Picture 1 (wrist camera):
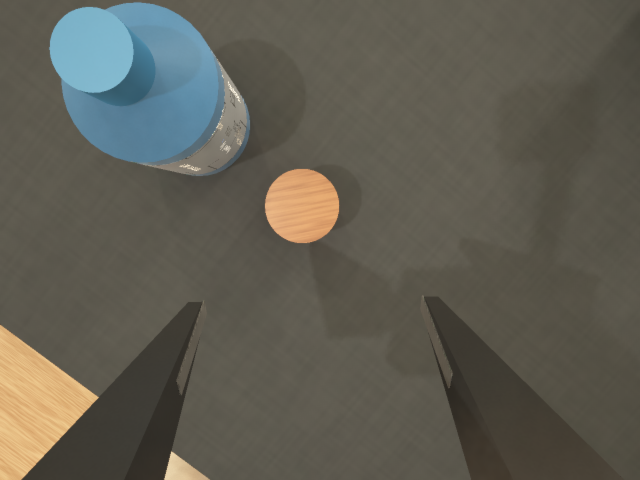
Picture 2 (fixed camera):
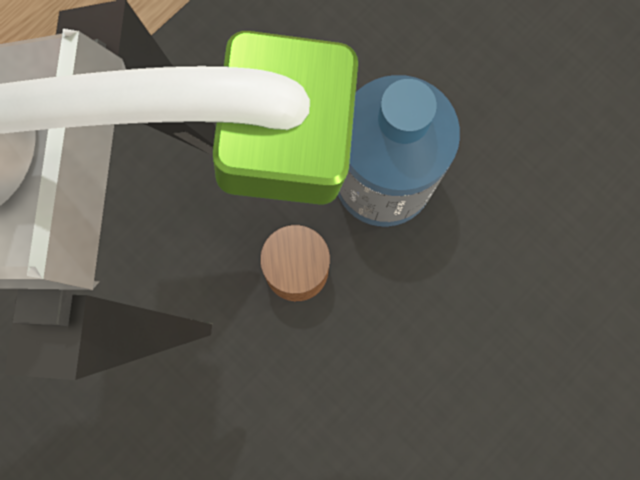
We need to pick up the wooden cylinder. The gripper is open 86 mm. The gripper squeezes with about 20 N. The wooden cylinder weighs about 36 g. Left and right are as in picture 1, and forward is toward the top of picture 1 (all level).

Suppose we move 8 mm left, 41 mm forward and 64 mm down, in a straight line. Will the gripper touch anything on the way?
No
